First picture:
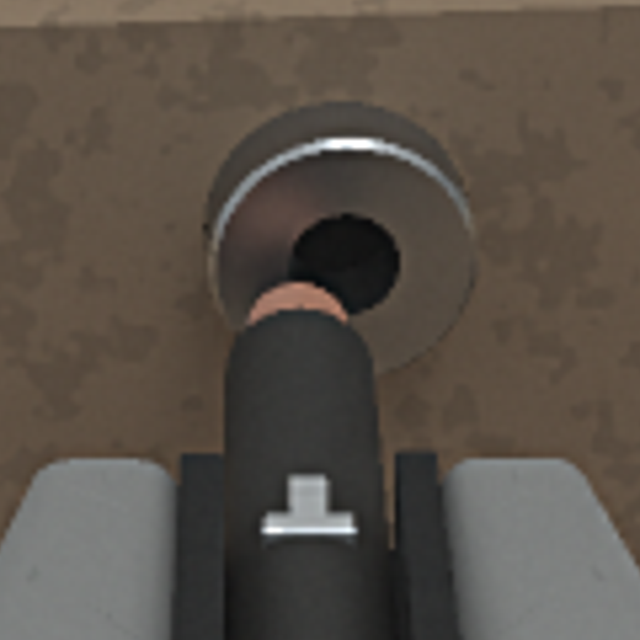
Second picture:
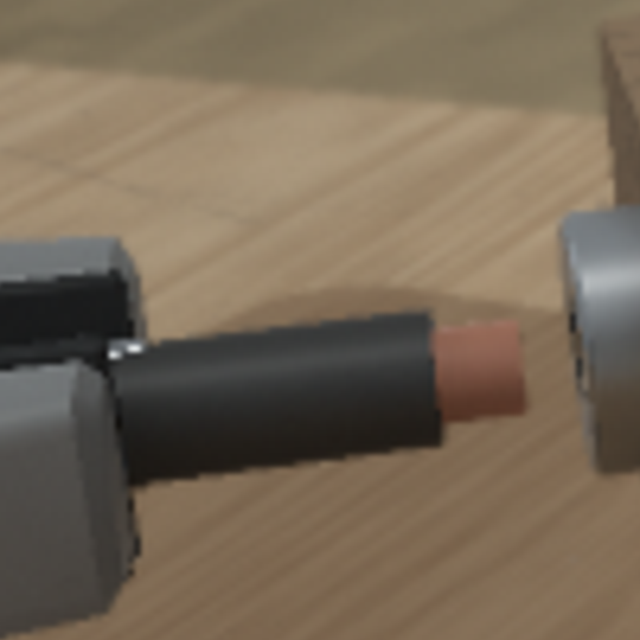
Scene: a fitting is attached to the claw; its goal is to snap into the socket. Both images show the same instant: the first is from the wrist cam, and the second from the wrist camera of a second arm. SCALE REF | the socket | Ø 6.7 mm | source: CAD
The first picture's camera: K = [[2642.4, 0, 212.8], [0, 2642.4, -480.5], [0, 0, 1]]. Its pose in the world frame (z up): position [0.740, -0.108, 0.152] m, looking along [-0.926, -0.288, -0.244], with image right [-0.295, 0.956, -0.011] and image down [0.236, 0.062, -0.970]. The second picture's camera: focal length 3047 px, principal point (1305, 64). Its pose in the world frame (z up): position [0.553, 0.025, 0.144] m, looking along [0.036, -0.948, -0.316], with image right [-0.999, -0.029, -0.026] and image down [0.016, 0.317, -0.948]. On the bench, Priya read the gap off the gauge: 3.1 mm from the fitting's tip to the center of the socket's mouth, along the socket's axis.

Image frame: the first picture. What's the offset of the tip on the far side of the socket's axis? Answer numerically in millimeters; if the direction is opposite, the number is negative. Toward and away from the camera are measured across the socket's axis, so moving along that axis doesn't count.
+1.5
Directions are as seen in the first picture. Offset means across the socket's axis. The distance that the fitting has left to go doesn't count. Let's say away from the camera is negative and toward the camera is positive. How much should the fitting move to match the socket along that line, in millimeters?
+1.5 mm
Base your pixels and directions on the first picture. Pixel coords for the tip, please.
(297, 326)
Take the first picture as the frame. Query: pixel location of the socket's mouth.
(344, 265)
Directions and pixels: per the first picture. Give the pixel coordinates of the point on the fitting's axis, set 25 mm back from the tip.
(309, 601)
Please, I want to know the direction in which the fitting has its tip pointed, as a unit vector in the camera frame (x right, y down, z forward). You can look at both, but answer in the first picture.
[0.01, -0.24, 0.97]
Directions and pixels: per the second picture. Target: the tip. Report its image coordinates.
(523, 366)
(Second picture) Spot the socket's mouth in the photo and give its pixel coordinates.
(576, 346)
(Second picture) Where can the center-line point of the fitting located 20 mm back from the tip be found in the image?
(178, 409)
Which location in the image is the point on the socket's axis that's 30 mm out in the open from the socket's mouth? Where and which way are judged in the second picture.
(43, 425)
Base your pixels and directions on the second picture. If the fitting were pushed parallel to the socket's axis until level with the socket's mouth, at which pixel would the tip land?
(574, 358)
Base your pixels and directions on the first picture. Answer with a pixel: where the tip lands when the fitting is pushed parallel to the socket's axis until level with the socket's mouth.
(293, 298)
